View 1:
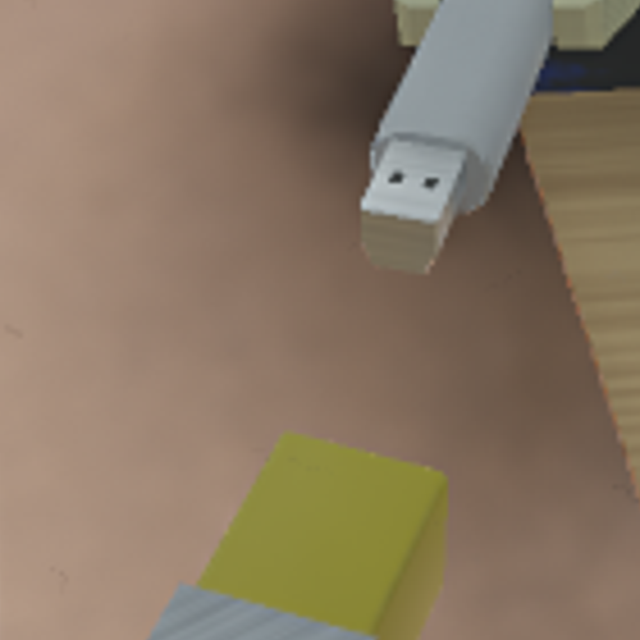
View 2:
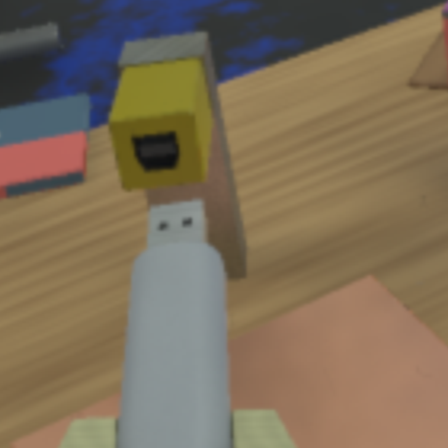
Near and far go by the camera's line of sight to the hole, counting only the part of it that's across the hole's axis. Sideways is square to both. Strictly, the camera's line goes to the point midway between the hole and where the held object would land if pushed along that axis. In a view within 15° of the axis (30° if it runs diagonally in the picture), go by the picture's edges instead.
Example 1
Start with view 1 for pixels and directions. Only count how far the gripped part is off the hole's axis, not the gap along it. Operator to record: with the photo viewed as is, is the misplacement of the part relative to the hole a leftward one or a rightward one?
Leftward
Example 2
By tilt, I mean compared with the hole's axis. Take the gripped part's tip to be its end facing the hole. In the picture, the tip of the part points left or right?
right
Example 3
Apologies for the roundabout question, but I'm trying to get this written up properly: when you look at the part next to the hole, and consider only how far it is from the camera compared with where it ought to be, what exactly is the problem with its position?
It's too close to the camera
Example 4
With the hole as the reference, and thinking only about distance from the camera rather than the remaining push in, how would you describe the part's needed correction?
Further from the camera
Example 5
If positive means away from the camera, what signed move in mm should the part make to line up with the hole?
+2.2 mm
